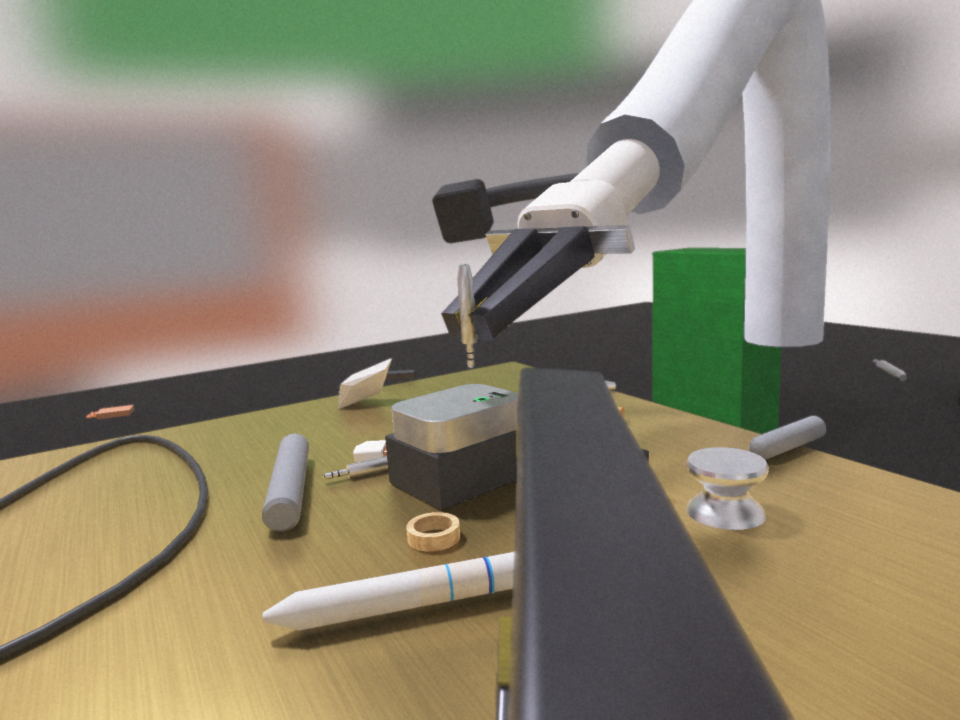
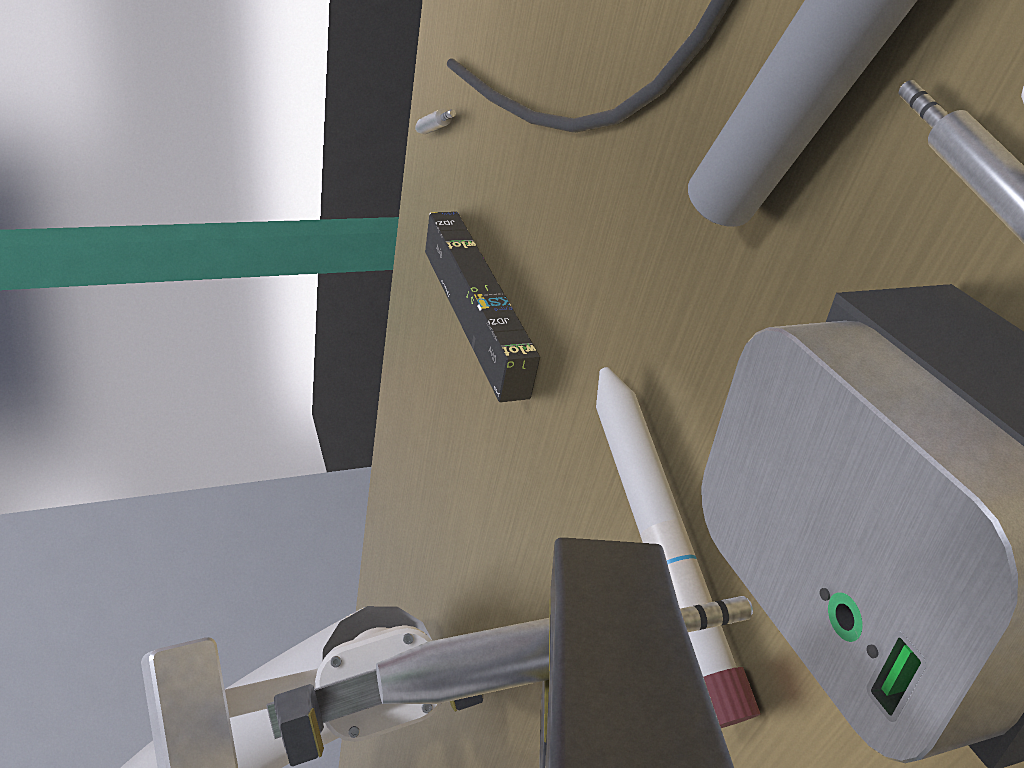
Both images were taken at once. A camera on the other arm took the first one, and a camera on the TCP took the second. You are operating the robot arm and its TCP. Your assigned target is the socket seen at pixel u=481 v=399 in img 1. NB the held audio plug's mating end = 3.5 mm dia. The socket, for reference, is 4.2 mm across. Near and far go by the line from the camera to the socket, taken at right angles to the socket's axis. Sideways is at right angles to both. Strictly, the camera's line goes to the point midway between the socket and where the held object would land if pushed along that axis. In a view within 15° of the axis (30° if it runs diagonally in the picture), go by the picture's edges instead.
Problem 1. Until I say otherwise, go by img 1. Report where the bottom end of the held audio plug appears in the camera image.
[471, 366]
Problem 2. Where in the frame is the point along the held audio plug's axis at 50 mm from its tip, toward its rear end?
[464, 274]
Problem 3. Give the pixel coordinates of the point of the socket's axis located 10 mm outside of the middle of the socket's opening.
[480, 381]
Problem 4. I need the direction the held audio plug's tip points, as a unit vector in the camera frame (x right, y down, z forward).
[0.06, 0.95, 0.31]
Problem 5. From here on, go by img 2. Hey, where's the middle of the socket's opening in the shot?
[844, 616]
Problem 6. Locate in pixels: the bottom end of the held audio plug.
[748, 607]
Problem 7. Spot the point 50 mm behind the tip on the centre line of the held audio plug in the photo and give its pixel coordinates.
[415, 676]
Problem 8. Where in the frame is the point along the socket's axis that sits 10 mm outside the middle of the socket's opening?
[791, 629]
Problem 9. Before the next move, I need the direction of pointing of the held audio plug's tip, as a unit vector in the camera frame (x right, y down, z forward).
[0.96, -0.12, 0.26]
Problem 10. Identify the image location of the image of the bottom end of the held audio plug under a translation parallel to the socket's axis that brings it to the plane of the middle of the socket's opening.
[844, 586]
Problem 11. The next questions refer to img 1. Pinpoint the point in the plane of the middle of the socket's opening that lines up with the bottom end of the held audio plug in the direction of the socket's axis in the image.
[473, 398]
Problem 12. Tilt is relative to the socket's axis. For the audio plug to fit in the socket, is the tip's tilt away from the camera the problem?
Yes
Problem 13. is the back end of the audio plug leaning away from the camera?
no
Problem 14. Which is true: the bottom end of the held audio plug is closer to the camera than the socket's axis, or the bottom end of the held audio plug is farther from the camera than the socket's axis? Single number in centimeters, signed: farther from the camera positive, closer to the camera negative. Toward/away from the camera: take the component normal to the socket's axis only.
0.20
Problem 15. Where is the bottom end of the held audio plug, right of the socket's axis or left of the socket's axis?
Left
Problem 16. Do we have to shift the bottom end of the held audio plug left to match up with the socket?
No
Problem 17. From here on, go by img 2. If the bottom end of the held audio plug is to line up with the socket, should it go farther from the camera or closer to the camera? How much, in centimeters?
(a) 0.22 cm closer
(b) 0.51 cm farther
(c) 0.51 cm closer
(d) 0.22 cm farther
d
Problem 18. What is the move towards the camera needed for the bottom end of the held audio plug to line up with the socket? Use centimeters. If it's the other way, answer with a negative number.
-0.22
